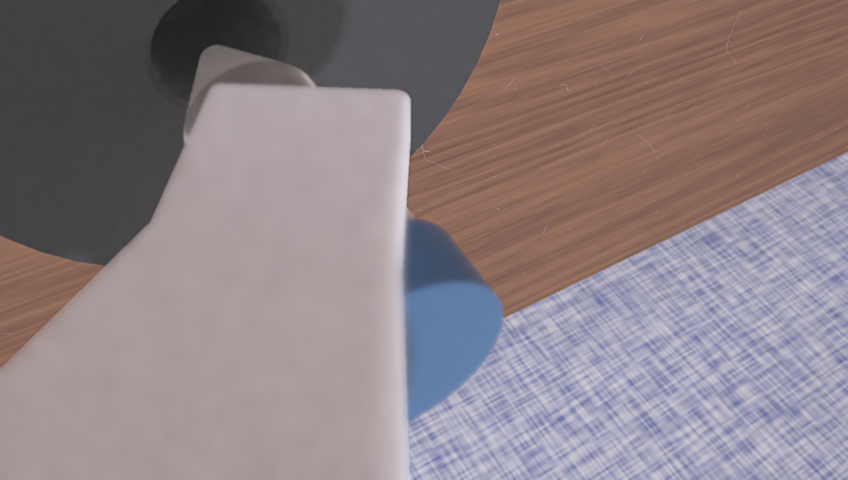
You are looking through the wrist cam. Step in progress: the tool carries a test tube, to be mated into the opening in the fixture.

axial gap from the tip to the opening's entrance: 0.3 mm

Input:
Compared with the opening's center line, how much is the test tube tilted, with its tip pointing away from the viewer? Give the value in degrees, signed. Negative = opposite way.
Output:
+3.2

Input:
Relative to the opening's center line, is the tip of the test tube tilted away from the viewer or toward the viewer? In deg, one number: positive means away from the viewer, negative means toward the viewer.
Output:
+3.2
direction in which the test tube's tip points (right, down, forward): [-0.48, -0.65, 0.59]
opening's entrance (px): (220, 51)
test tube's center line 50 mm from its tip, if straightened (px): (351, 263)

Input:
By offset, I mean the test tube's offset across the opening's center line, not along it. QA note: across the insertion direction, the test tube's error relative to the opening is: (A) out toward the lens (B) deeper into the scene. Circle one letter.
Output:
B

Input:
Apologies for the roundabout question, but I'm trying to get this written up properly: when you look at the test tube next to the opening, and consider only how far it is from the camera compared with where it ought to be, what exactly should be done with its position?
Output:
Move it closer to the camera
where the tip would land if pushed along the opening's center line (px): (215, 58)

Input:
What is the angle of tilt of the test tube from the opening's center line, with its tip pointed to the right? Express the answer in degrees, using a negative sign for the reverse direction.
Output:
+1.2
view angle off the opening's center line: 36.8 deg
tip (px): (215, 59)
